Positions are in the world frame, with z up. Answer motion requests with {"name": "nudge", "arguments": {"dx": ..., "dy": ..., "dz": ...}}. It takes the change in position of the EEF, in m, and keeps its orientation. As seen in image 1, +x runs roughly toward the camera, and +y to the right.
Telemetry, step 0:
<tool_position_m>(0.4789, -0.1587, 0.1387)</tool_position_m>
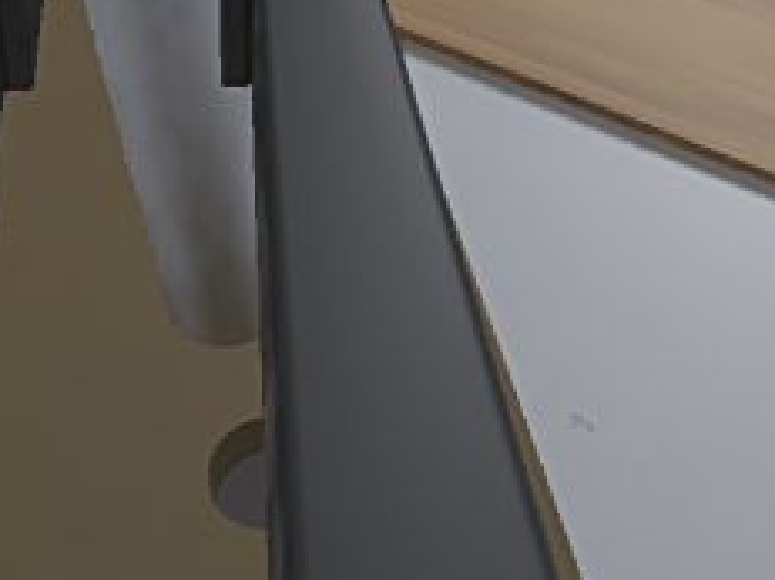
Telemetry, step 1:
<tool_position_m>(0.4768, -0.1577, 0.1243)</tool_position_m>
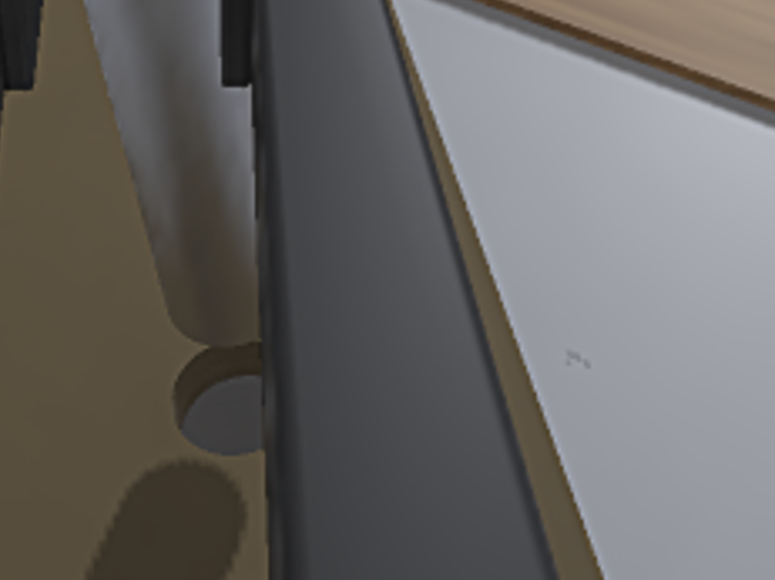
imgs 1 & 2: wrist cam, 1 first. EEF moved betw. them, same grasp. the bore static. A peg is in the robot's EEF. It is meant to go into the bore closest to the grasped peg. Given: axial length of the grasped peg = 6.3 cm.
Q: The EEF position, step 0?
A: (0.4789, -0.1587, 0.1387)

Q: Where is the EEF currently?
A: (0.4768, -0.1577, 0.1243)

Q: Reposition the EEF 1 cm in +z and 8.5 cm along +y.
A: {"name": "nudge", "arguments": {"dx": 0.0000, "dy": 0.0850, "dz": 0.0100}}
